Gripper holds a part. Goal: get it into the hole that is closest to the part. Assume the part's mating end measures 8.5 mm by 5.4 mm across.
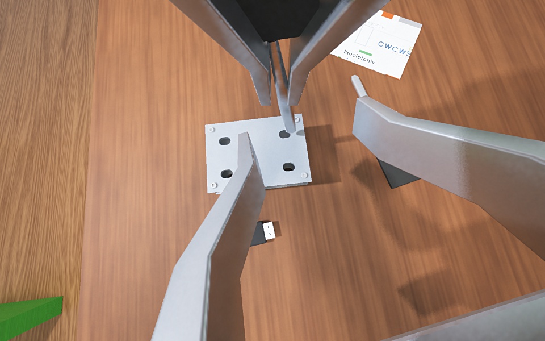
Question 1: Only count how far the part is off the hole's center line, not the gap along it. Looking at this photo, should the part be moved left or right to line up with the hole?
It should be moved left.

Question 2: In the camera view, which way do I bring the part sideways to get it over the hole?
To the left

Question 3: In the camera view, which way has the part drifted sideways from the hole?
To the right

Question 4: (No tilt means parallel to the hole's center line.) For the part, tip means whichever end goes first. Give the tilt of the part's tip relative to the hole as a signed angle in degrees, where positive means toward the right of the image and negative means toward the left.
+8°

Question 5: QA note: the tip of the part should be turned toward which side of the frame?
Left

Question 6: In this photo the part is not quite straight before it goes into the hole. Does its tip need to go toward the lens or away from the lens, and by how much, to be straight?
Toward the lens, 2°
